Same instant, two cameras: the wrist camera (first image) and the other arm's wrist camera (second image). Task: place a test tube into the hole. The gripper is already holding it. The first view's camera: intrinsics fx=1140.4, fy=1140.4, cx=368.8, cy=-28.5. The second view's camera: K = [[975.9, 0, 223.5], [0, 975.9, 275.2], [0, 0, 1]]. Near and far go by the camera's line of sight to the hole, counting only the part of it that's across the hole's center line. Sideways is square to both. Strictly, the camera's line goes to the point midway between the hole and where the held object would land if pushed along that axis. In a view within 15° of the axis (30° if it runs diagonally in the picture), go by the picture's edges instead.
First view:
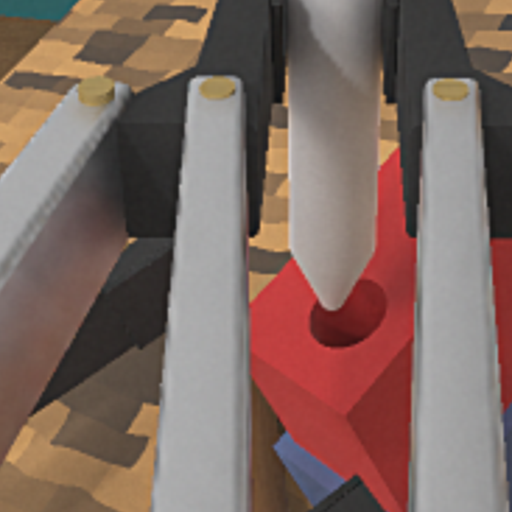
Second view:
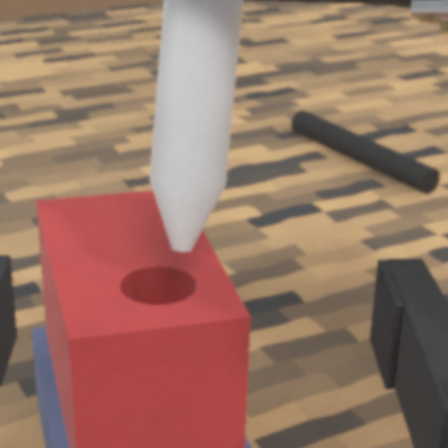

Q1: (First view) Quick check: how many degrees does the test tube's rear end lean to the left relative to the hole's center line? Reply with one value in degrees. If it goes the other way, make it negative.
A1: -22
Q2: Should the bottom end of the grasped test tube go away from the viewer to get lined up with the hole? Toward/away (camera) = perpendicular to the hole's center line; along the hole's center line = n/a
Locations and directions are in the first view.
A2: yes
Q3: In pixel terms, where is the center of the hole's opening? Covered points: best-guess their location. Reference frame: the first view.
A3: (347, 312)
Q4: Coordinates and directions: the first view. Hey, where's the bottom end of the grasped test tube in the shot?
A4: (332, 302)
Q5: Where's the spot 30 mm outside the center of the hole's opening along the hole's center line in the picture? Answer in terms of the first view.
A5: (291, 209)
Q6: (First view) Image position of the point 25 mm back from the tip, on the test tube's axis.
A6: (333, 195)
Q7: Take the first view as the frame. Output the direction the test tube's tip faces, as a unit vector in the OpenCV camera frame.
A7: [-0.02, 0.89, 0.45]
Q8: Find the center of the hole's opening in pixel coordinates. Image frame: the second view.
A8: (158, 285)
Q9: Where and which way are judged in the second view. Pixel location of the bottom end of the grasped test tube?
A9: (181, 250)
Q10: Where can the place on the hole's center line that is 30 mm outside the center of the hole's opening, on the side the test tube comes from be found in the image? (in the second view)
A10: (157, 154)
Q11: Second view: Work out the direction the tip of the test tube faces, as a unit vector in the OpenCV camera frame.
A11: [-0.09, 0.99, 0.14]
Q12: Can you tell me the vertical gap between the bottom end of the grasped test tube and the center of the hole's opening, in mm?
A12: 9.9
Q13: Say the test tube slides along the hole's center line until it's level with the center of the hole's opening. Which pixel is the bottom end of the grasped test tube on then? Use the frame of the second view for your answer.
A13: (181, 291)
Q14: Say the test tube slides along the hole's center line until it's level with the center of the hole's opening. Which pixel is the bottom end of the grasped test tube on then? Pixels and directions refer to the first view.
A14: (350, 334)
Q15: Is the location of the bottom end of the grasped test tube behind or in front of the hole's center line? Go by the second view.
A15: in front
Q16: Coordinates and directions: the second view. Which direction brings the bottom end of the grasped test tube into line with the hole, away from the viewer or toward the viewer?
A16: away
